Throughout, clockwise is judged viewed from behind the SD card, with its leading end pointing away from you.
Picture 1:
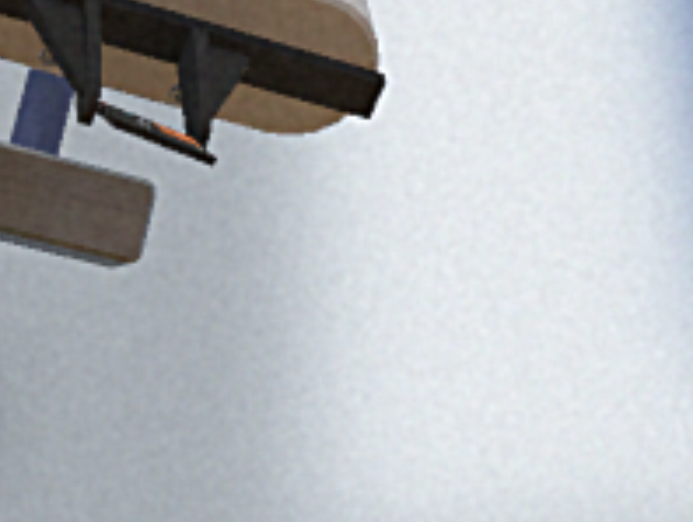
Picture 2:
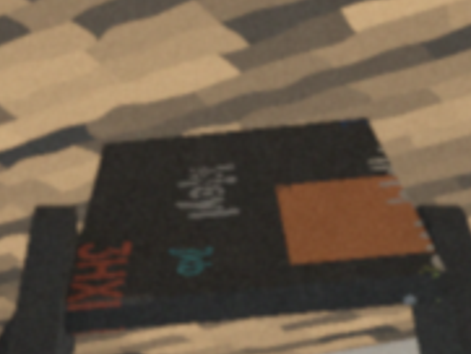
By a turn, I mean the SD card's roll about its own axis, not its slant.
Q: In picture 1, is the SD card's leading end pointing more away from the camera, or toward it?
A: toward

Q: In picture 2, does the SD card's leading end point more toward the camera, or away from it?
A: away

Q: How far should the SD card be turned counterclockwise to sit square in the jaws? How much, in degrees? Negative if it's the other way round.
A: -6
